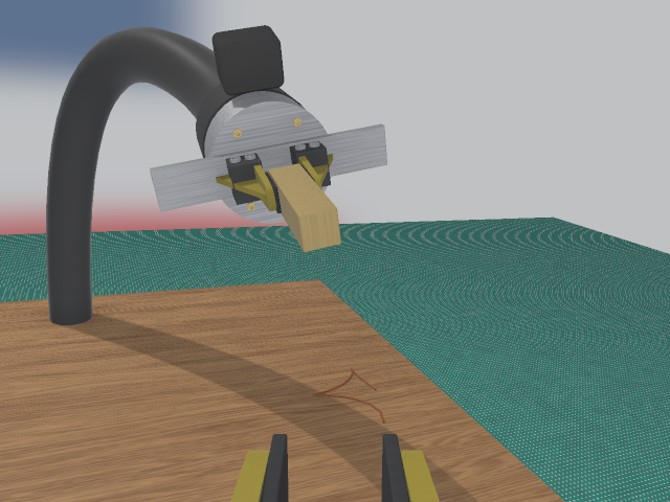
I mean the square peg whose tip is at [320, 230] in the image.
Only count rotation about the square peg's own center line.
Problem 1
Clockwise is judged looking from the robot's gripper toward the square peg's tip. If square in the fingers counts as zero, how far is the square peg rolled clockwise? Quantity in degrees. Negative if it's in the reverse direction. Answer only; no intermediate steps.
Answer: 0
